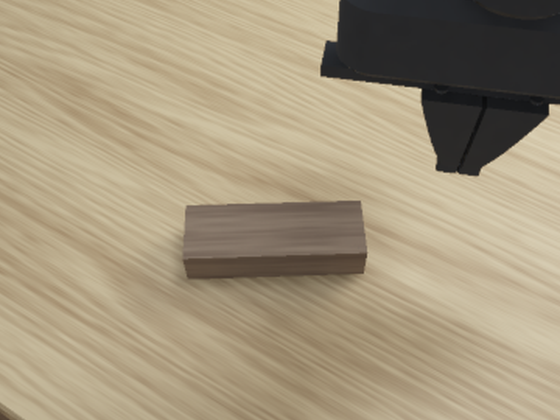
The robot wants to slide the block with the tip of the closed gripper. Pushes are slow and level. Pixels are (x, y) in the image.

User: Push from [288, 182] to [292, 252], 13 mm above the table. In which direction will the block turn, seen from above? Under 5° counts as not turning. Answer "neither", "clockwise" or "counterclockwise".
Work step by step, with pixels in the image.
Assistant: In the image, it goes mostly down.
The center of mass is at [275, 239].
The push's line passes right of the center of mass.
Pushing down, right of the center of mass, turns it clockwise.
Answer: clockwise
